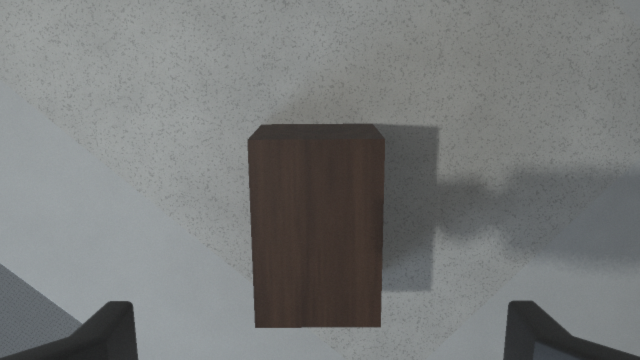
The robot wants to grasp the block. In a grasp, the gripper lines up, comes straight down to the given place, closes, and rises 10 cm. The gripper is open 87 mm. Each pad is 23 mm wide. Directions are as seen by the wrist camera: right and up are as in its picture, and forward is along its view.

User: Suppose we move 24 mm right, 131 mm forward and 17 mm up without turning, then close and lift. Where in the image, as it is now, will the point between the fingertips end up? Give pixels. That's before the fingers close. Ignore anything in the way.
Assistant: [369, 224]

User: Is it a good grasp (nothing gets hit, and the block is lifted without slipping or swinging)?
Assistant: No

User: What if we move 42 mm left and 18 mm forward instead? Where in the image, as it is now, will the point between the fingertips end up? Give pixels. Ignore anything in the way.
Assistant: [166, 322]
